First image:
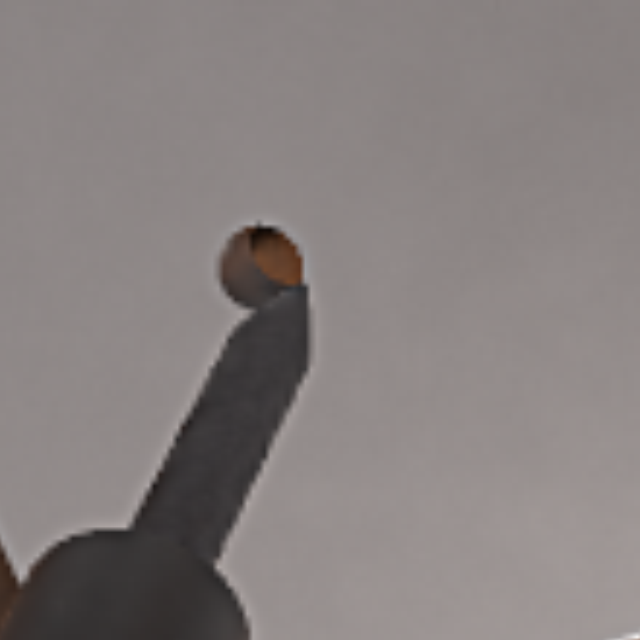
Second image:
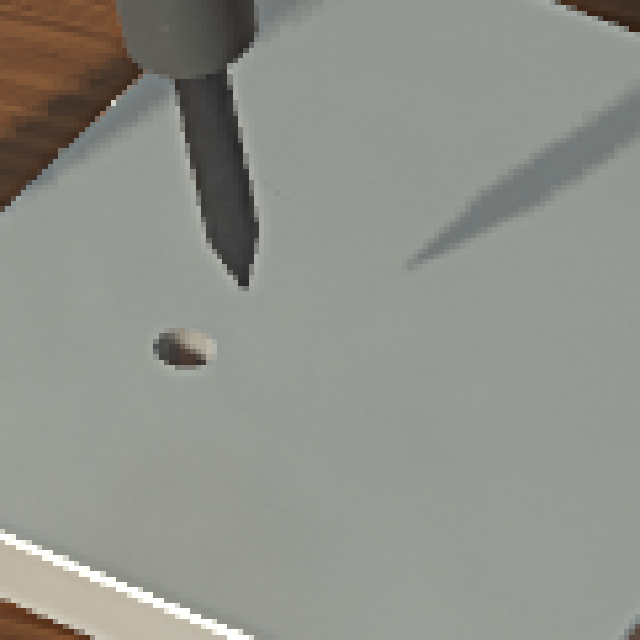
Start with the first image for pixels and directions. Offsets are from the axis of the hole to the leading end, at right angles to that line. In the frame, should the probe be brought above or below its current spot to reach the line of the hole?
Below

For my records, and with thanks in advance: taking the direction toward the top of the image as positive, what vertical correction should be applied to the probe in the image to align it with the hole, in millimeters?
-1 mm

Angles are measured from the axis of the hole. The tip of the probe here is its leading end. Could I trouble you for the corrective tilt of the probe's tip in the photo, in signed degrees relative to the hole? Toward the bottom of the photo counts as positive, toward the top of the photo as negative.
+15°

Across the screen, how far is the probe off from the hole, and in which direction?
6 mm to the right
